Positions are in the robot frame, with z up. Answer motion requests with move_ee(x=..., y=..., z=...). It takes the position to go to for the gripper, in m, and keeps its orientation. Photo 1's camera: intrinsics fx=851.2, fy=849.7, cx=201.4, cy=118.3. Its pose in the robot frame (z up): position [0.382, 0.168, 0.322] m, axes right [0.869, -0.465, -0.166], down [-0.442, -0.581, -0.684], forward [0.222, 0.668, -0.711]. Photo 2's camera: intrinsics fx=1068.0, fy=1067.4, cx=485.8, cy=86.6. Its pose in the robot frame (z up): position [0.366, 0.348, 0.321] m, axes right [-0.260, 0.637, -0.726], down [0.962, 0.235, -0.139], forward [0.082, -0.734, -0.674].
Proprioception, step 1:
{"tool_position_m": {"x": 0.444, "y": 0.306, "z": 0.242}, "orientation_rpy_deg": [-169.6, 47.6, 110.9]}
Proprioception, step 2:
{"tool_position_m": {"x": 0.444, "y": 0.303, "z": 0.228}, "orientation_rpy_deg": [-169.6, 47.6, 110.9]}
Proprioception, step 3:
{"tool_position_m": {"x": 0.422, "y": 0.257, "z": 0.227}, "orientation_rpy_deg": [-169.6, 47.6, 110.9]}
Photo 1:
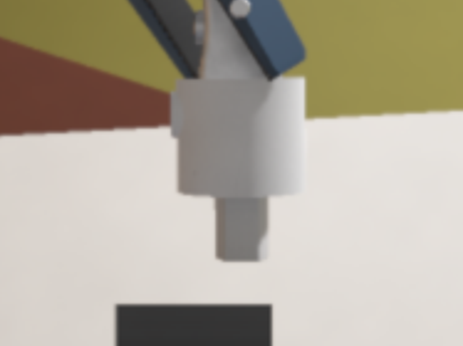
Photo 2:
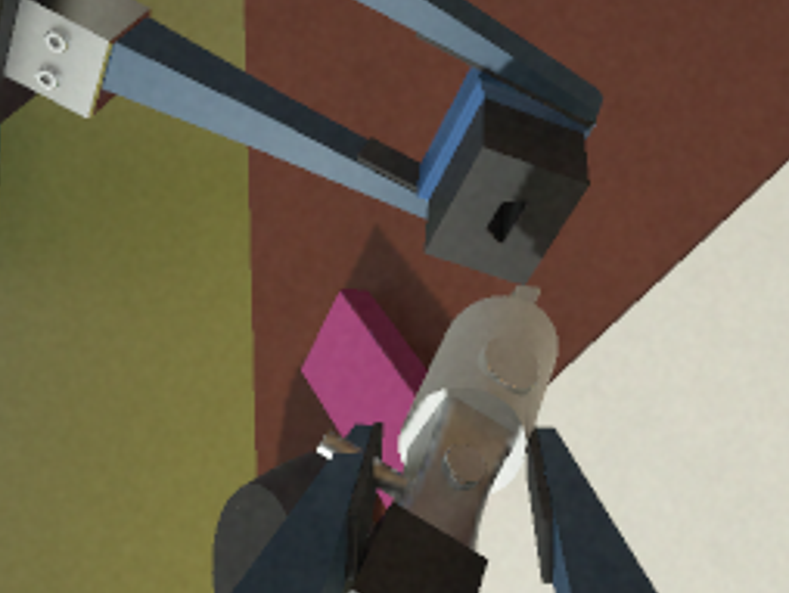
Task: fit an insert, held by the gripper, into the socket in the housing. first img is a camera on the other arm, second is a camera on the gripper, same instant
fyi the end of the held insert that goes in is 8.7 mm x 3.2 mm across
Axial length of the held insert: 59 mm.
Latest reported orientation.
[-169.6, 47.6, 110.9]
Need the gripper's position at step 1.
{"x": 0.444, "y": 0.306, "z": 0.242}
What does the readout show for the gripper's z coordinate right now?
0.227
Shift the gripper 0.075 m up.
move_ee(x=0.422, y=0.257, z=0.302)
